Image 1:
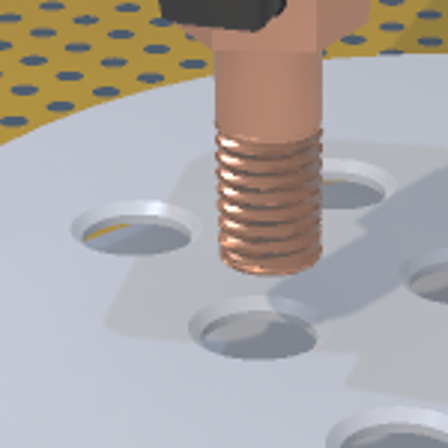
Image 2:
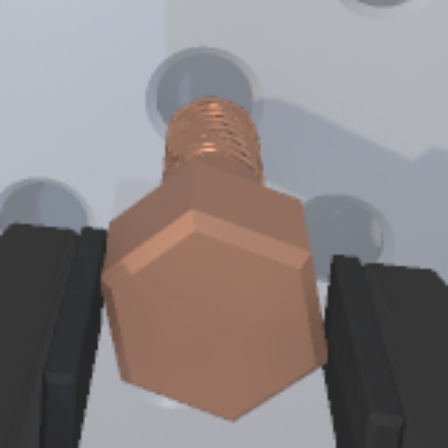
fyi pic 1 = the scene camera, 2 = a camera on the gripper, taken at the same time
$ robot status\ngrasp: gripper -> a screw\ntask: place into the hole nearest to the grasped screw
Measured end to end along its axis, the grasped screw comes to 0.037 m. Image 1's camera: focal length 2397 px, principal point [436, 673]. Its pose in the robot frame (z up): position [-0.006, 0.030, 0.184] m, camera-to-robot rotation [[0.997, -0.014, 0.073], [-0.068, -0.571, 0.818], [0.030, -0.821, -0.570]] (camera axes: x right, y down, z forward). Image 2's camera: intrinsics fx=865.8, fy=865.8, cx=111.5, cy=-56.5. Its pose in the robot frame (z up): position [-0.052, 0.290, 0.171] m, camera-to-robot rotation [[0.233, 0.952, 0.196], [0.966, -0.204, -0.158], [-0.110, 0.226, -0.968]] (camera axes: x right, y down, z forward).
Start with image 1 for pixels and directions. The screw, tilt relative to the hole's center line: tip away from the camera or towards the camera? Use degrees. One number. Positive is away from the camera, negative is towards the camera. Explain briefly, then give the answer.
If it were straight, the screw would be seen about 65° from end-on
It's seen about 65° from end-on
Its back end leans 65 - 65 = 0°
So: 0

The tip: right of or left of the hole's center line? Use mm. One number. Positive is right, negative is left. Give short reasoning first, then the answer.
Tip at [270, 255], hole at [259, 327]
Gap along the axis ≈ 8.5 mm
Pushed straight in, it lands at [270, 323]
Its miss has a component of 11.7 px right
Scale that way ≈ 8.75 px/mm
Offset = 11.7 / 8.75 = 1.3 mm
So: 1.3

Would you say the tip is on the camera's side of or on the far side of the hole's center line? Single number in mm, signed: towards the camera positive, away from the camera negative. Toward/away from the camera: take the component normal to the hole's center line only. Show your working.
Image 1: tip at [270, 255], hole at [259, 327]
Image 2: tip at [212, 137], hole at [204, 102]
Let g be the gap along the axis, d the offset away from image 1's camera, and s the offset to the right in image 1
s ≈ 1.3 mm
In image 1 it looks 8.0 mm out along the axis: 0.89 g + 0.45 d = 8.0
In image 2 it looks 1.1 mm across the axis (right is positive): 0.97 d + 0.22 s = 1.1
Solving: g = 8.6 mm, d = 0.8 mm
So: -0.8

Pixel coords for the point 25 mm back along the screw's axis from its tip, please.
[267, 39]

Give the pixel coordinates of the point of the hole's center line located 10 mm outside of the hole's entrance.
[258, 246]

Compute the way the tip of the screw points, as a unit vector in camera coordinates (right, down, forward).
[-0.03, 0.82, 0.57]

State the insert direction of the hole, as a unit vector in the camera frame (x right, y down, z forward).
[-0.03, 0.82, 0.57]

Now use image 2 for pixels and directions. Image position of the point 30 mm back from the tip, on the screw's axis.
[213, 277]

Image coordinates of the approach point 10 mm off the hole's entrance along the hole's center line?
[203, 134]

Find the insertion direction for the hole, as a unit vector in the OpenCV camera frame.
[0.11, -0.23, 0.97]

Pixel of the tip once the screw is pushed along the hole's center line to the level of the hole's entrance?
[212, 110]

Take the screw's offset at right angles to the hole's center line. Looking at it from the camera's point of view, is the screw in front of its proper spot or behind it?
behind

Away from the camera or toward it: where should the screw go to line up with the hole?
Toward it

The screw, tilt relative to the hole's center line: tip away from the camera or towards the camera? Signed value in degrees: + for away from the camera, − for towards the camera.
0
